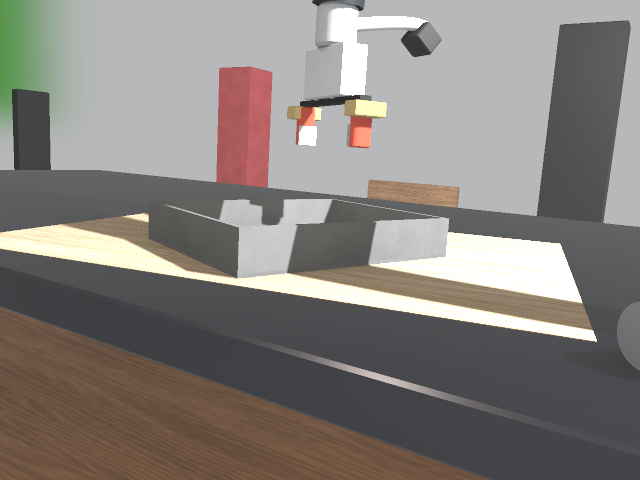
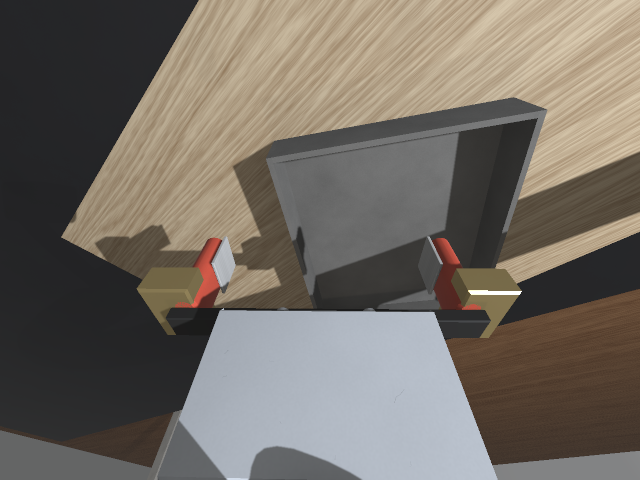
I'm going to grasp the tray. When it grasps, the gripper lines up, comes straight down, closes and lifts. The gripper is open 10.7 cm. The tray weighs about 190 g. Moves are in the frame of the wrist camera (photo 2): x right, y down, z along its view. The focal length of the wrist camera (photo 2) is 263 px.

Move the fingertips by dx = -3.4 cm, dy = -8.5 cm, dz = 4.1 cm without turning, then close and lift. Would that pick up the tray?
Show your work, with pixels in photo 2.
Open fingertips: (204, 130) and (352, 129)
Their height above the table: 1.0 cm
Way in: a finger hits the tray at (355, 148).
Answer: No

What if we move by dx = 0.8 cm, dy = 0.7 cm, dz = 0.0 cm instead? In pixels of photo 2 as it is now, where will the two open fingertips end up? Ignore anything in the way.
(245, 263) and (436, 264)

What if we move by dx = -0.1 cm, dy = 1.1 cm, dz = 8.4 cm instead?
(262, 259) and (383, 260)

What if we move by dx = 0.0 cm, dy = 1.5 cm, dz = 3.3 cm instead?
(247, 271) and (403, 272)

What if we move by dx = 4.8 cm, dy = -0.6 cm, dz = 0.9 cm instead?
(316, 240) and (497, 240)

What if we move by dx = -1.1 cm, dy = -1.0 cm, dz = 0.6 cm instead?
(215, 233) and (398, 233)

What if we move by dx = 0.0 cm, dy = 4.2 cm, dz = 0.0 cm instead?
(231, 326) and (421, 327)
